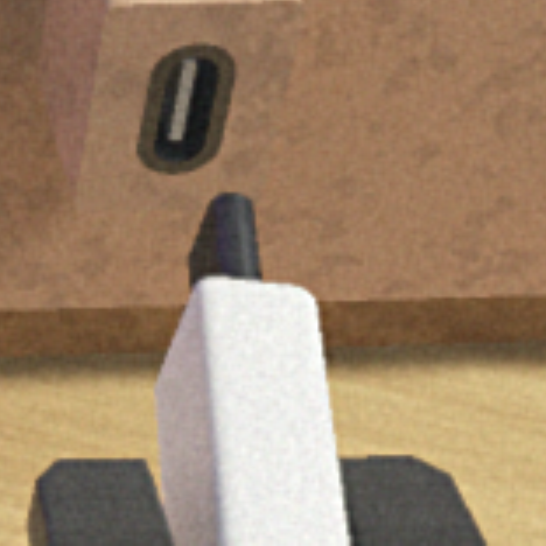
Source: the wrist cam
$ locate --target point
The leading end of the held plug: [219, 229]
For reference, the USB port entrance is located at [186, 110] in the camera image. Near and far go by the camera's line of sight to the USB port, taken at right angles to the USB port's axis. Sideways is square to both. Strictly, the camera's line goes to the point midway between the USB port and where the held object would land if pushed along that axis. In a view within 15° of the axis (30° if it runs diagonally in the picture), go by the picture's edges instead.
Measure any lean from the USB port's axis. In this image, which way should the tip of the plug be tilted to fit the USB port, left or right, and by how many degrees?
Left, 11.7 degrees

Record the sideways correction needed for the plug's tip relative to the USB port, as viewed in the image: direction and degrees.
Left, 11.7°

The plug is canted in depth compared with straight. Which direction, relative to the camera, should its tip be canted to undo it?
Away from the camera

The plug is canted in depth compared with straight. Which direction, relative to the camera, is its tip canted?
Toward the camera

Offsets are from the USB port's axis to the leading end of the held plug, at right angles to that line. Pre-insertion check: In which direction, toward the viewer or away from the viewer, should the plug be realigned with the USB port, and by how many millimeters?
Toward the viewer, 1.0 mm

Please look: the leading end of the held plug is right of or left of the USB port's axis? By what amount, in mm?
Left, 0.5 mm

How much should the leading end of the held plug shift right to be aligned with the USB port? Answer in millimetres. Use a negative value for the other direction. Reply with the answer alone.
0.5

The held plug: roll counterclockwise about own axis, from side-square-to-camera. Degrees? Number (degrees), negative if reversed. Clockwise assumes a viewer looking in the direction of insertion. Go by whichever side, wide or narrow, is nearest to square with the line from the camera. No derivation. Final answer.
-15.3

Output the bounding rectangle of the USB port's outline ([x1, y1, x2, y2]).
[153, 57, 219, 161]

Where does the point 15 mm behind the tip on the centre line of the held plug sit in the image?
[245, 473]

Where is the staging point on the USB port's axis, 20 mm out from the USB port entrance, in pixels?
[282, 378]

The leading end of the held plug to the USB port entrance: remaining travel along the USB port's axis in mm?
8.5 mm

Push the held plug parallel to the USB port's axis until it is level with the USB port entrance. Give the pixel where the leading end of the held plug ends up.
[181, 123]
